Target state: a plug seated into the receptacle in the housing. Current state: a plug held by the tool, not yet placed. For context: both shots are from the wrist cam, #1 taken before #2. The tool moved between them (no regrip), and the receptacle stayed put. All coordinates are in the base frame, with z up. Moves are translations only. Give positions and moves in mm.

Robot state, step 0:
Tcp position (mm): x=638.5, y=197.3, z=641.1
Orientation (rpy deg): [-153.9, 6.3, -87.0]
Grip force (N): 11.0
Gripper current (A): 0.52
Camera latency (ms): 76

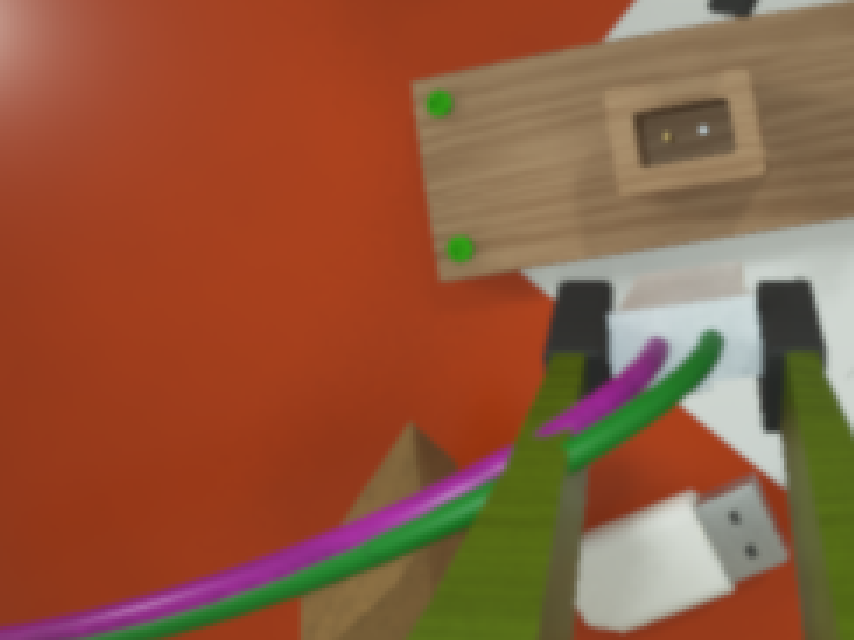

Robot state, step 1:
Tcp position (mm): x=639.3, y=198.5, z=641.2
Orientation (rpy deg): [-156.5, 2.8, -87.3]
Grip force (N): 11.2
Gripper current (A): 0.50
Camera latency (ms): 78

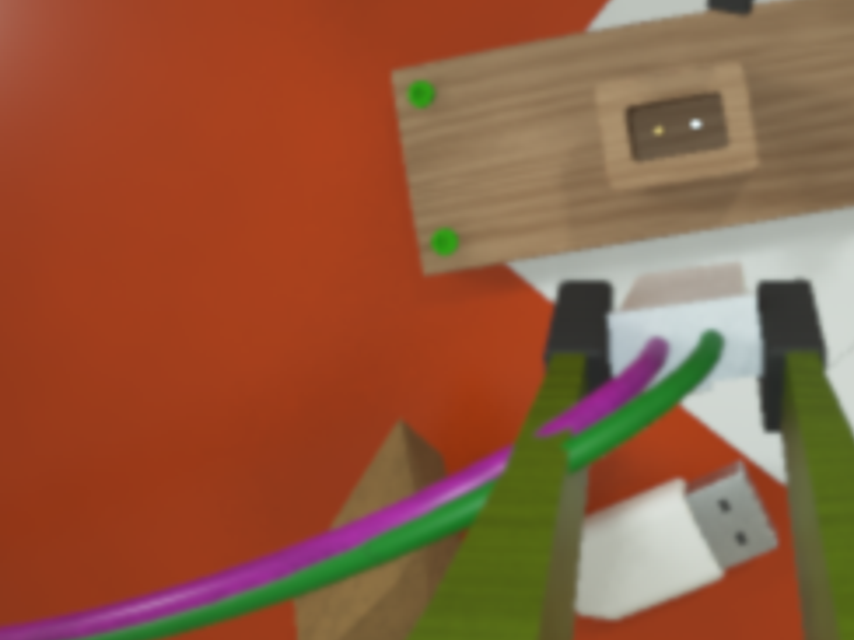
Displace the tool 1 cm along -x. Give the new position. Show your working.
Now at x=639.3, y=198.5, z=641.2
Move by x=-10.0, y=0.0, z=0.0
x: 639.3 - 10.0 = 629.3
y: 198.5 + 0.0 = 198.5
z: 641.2 + 0.0 = 641.2
Answer: x=629.3, y=198.5, z=641.2
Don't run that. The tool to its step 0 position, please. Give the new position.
x=638.5, y=197.3, z=641.1
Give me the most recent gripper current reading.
0.50 A
